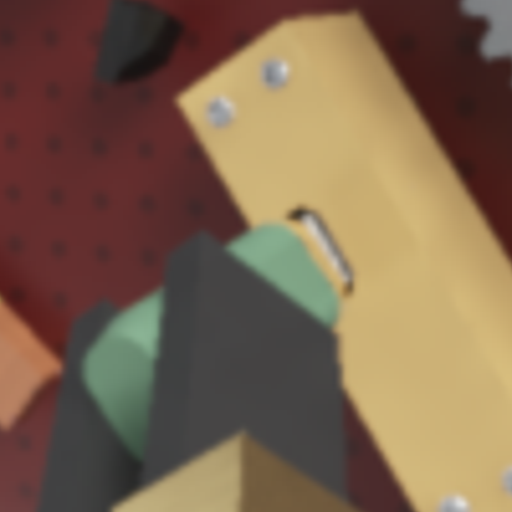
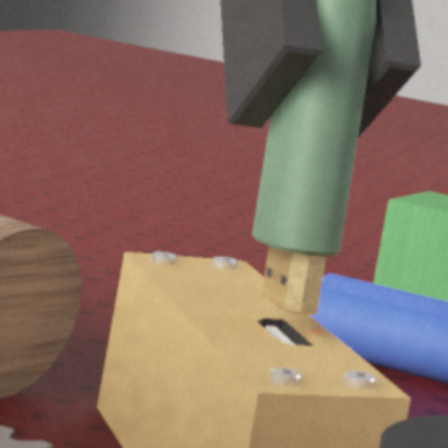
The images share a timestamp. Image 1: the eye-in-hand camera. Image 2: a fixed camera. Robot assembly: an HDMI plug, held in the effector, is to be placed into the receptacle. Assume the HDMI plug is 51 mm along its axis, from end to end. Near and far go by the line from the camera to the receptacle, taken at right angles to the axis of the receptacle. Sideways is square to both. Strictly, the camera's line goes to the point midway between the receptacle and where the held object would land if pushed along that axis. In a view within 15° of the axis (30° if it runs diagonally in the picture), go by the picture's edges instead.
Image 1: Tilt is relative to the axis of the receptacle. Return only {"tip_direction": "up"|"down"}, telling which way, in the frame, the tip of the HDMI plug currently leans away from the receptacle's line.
{"tip_direction": "up"}
